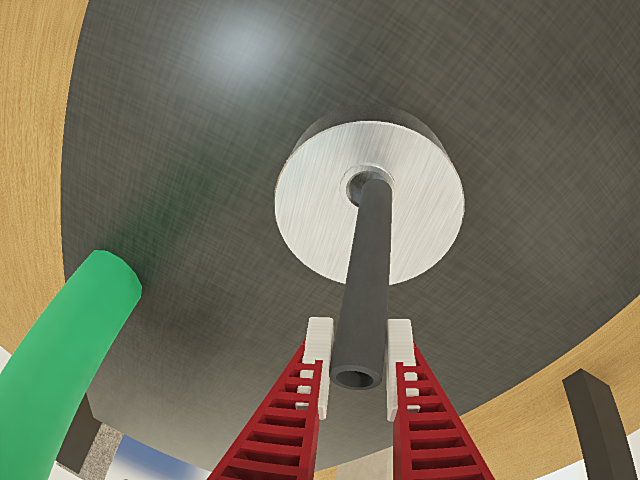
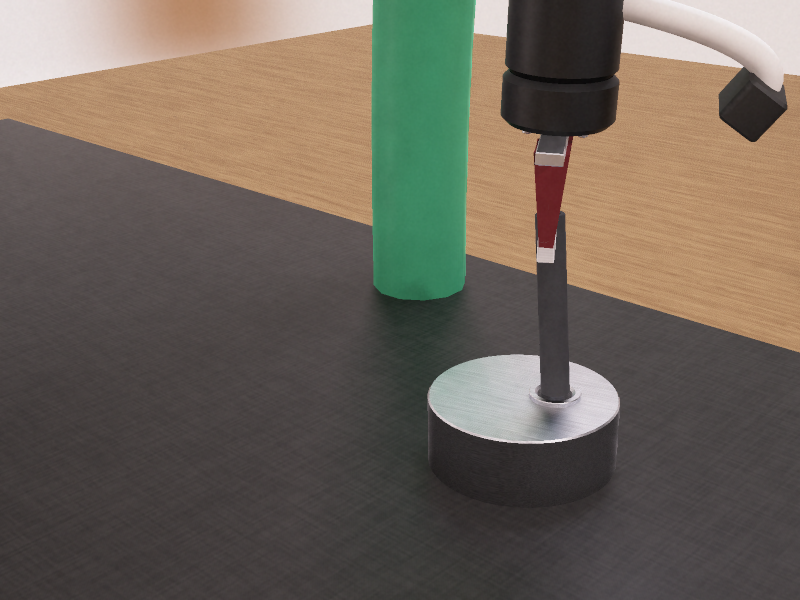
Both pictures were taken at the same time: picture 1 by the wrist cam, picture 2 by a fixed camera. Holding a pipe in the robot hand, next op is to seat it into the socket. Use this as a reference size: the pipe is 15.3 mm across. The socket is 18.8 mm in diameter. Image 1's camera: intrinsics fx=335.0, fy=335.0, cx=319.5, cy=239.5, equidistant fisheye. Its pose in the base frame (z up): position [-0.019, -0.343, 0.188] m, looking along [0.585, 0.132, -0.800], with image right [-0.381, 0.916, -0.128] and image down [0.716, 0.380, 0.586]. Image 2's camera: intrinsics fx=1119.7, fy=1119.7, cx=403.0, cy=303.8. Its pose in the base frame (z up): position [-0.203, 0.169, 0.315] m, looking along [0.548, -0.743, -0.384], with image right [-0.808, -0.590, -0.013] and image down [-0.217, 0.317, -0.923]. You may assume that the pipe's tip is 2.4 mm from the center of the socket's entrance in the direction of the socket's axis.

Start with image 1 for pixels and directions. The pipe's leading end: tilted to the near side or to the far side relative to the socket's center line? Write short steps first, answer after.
If it were straight, the pipe would be seen about 28° from end-on
It's seen about 32° from end-on
Its tail end leans 32 - 28 = 4° to the far side, so its leading end points to the near side
=> Near side
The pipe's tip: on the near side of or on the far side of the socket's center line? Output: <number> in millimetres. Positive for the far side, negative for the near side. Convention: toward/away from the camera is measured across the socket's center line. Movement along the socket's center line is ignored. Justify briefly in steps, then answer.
Image 1: leading end at [376, 192], socket at [367, 190]
Image 2: leading end at [555, 391], socket at [555, 391]
Let g be the gap along the axis, d the offset away from image 1's camera, and s the offset to the right in image 1
s ≈ 4.5 mm
In image 1 it looks 0.9 mm out along the axis: 0.46 g + 0.89 d - 0.03 s = 0.9
In image 2 it looks 0.1 mm out along the axis: 0.89 g - 0.45 s = 0.1
Solving: g = 2.4 mm, d = -0.1 mm
=> -0.1
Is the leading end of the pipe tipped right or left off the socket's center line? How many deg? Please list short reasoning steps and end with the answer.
Leading end at [376, 192]
50 mm back along its center line: [369, 264]
If it were straight, that would be at [378, 257]
The difference has a component of 8.7 px left
At about 2.72 px/mm, that's 8.7 / 2.72 = 3.2 mm
Its tail end leans asin(3.2 / 50) = 4° that way, so its leading end points right
=> 4 deg right
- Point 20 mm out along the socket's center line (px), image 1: [367, 211]
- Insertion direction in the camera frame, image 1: [0.13, -0.59, 0.80]
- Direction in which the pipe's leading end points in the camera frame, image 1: [0.18, -0.64, 0.75]
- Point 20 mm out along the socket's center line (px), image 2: [556, 357]
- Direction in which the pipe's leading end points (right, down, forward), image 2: [0.07, 0.95, 0.31]
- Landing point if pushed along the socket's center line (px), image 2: [555, 395]
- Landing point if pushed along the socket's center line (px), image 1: [376, 190]
